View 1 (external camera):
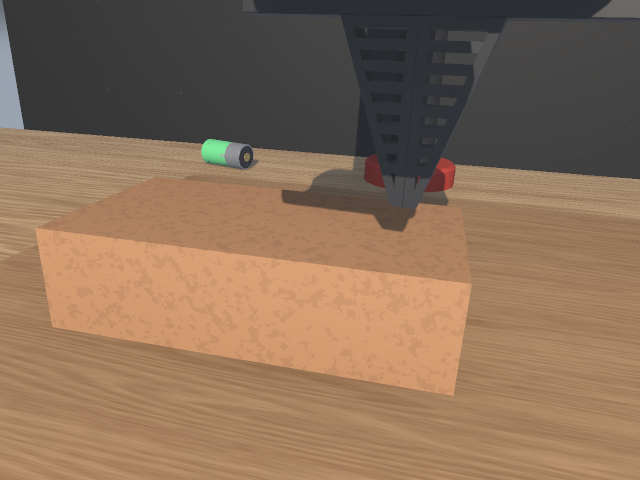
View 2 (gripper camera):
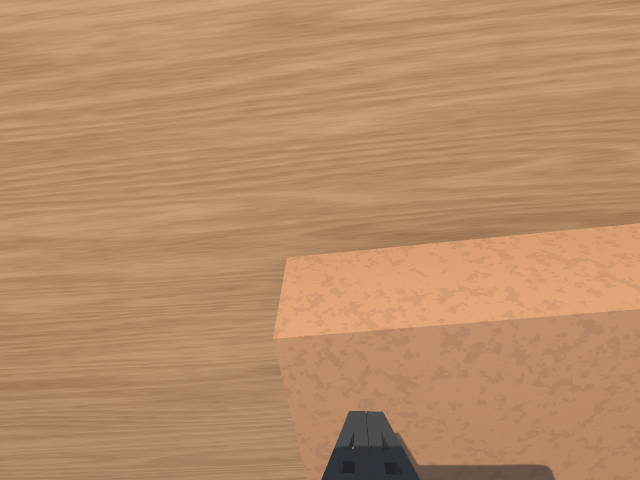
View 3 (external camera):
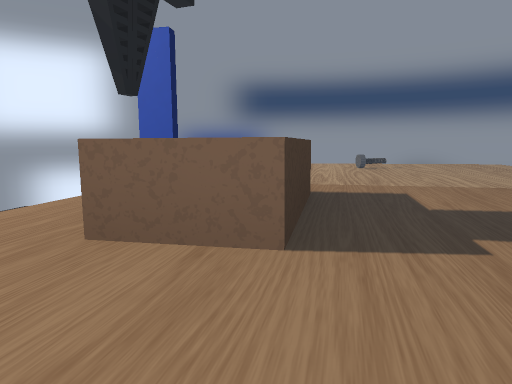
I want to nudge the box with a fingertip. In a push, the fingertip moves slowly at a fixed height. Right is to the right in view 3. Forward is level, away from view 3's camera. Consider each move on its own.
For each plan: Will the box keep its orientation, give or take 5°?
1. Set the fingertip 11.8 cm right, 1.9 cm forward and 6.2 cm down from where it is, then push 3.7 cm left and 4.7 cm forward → No.
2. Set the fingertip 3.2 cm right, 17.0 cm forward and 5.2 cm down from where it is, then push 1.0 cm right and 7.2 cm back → Yes.
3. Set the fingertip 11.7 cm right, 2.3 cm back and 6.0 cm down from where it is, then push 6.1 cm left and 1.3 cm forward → No.
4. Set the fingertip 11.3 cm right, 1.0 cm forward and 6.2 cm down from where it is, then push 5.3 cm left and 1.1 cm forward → No.
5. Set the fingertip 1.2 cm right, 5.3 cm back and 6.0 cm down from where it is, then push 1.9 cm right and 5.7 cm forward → Yes.
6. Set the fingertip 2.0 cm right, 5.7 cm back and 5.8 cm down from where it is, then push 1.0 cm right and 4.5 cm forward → Yes.
